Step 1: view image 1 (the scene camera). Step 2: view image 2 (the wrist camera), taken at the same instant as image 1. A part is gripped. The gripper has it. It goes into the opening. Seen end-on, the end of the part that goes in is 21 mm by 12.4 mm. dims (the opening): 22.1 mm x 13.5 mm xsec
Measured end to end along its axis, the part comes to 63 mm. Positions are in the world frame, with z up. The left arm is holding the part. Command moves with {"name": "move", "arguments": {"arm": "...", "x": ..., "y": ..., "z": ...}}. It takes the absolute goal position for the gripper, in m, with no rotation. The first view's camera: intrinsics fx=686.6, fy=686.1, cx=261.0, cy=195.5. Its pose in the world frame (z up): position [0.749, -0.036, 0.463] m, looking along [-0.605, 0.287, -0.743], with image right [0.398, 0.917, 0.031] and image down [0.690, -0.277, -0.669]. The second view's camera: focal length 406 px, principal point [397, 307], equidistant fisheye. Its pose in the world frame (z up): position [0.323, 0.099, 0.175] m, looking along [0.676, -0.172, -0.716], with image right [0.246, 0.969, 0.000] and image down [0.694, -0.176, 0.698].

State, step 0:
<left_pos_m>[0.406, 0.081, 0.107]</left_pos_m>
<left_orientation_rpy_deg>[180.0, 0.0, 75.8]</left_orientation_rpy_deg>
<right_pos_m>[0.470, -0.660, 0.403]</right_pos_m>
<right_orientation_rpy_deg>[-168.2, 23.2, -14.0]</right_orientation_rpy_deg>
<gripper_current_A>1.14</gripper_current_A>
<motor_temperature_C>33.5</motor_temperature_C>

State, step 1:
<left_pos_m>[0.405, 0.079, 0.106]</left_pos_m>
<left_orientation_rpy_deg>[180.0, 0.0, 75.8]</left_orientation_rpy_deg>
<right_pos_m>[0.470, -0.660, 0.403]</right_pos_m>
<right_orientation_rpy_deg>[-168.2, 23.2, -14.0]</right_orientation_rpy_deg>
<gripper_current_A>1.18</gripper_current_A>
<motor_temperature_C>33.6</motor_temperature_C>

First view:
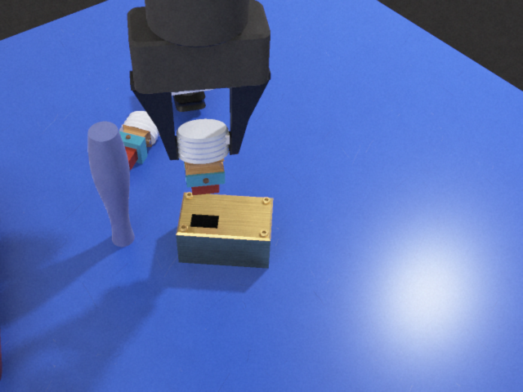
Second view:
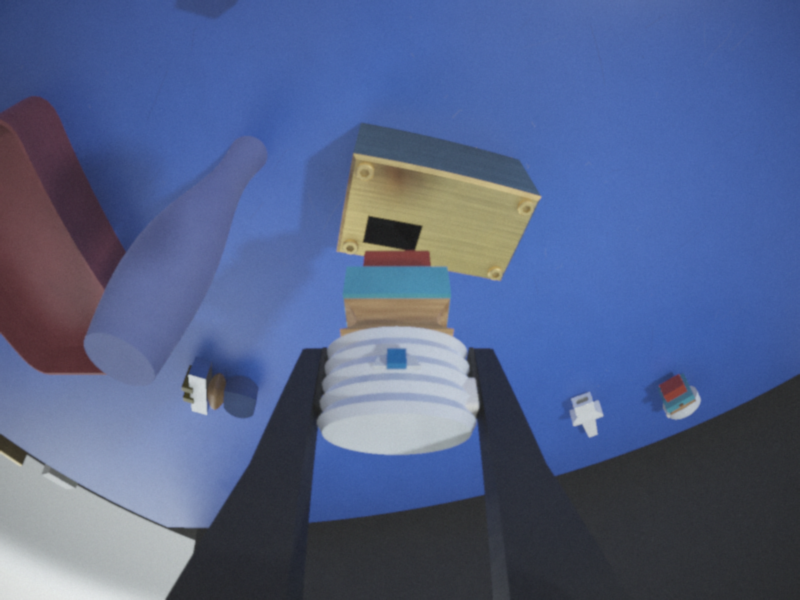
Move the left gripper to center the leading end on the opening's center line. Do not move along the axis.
{"name": "move", "arguments": {"arm": "left", "x": 0.412, "y": 0.075, "z": 0.106}}

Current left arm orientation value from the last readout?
[180.0, 0.0, 75.8]

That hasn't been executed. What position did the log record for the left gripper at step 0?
[0.406, 0.081, 0.107]
